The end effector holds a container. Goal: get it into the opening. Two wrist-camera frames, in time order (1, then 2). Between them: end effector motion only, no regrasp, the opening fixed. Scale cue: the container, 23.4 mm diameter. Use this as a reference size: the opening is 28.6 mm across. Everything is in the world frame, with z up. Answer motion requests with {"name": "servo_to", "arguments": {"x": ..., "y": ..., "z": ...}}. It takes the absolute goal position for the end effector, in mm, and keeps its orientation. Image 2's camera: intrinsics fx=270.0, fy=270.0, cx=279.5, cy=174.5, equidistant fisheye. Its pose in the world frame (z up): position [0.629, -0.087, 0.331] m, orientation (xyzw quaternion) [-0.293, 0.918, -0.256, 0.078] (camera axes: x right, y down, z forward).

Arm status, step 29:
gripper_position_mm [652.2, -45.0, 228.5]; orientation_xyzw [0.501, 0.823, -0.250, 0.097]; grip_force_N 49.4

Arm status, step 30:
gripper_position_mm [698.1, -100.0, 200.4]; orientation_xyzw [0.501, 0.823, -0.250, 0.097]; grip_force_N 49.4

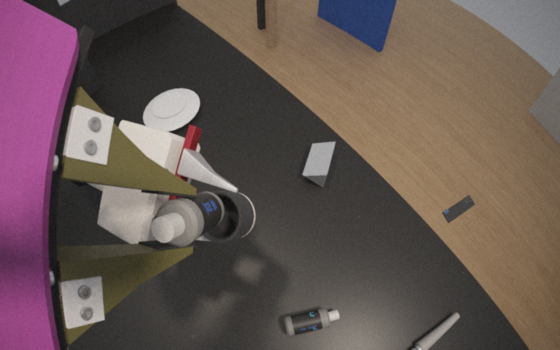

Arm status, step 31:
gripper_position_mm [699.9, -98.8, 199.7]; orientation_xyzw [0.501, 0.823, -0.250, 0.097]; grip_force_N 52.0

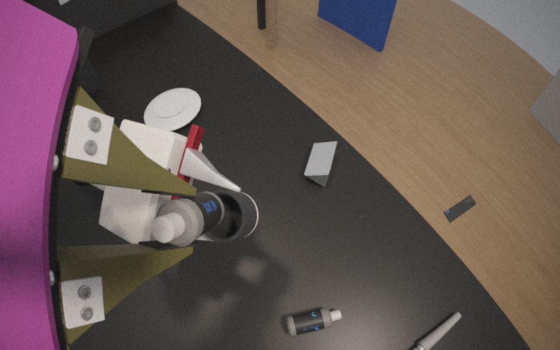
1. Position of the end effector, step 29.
[652.2, -45.0, 228.5]

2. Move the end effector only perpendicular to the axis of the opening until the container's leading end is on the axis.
{"name": "servo_to", "arguments": {"x": 690.7, "y": -99.1, "z": 199.9}}
